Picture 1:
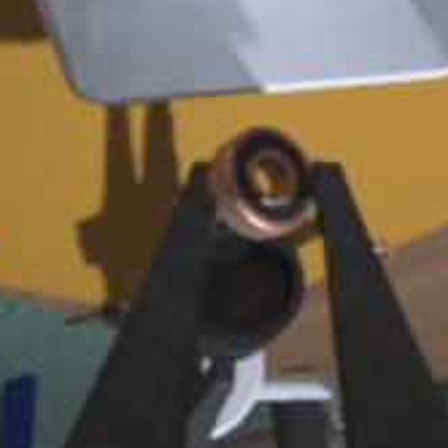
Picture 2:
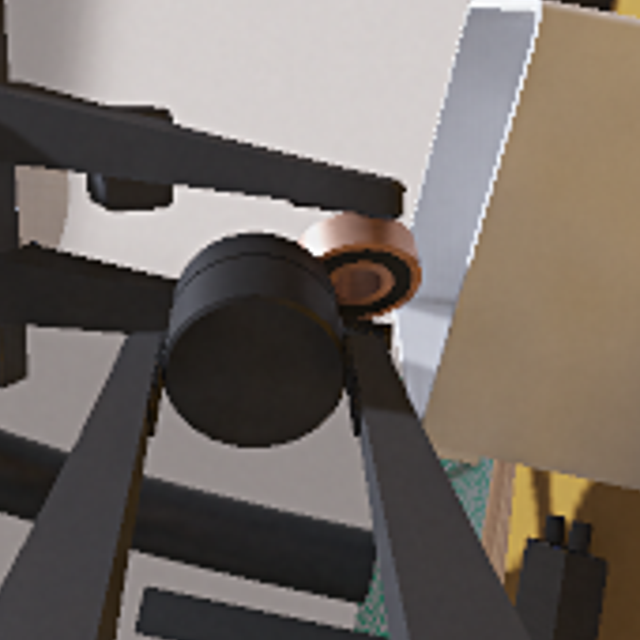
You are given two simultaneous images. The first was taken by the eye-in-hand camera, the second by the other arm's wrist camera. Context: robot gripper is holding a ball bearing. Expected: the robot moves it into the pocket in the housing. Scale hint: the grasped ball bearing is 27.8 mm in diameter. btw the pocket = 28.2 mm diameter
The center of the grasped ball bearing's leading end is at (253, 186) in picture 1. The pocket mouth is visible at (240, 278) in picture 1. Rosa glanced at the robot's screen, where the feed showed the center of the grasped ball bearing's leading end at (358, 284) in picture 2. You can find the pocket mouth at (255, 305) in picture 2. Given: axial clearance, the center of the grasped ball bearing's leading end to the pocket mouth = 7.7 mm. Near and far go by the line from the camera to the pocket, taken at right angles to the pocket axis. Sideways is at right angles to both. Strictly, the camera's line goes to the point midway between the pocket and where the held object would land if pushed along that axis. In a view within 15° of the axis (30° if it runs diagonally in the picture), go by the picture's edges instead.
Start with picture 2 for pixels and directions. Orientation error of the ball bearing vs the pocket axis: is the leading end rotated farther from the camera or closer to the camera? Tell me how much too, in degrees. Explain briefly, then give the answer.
Leading end at (358, 284)
10 mm back along its center line: (353, 250)
If it were straight, that would be at (354, 264)
The difference has a component of 15.7 px closer to the camera
At about 3.93 px/mm, that's 15.7 / 3.93 = 4.0 mm
Its tail end leans asin(4.0 / 10) = 24° that way, so its leading end points farther from the camera
Answer: farther, 24°
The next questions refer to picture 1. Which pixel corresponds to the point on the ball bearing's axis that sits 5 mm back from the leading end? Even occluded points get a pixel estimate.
(264, 181)
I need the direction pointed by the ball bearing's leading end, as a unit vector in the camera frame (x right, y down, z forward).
[-0.59, 0.32, 0.74]
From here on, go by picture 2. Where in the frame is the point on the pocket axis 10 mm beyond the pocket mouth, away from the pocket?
(255, 283)
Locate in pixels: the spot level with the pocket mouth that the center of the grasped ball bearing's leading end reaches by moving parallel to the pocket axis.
(362, 301)
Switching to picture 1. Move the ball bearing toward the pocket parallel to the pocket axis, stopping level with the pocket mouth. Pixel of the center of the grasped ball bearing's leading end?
(248, 198)
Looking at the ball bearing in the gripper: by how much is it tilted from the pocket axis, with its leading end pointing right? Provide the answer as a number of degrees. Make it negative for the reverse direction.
-23
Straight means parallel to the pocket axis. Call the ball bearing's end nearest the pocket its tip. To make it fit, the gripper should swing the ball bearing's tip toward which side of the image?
Right
